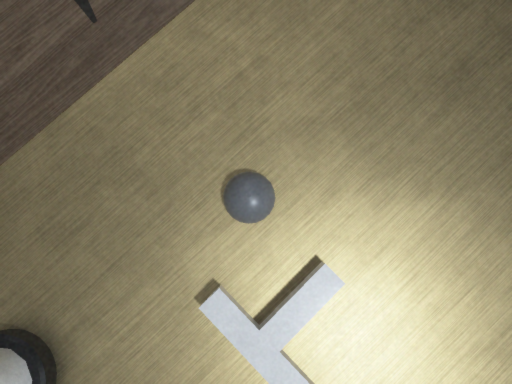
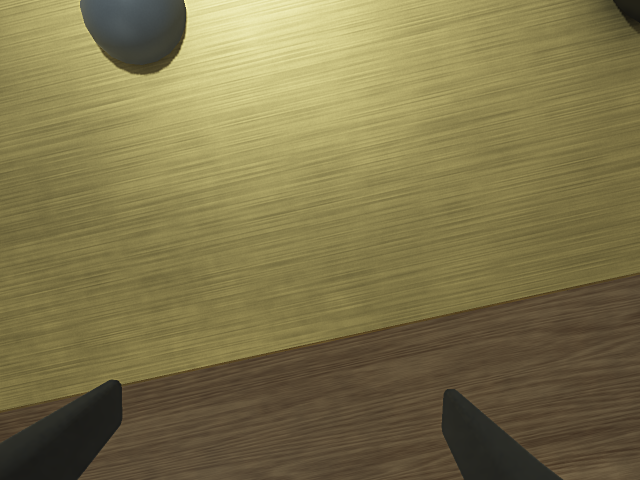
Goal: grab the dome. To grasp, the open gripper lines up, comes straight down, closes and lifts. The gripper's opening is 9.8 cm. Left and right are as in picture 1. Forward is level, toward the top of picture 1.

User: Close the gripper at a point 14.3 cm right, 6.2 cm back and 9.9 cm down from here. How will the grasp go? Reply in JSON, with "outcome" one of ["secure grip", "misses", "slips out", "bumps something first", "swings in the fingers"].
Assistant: {"outcome": "misses"}
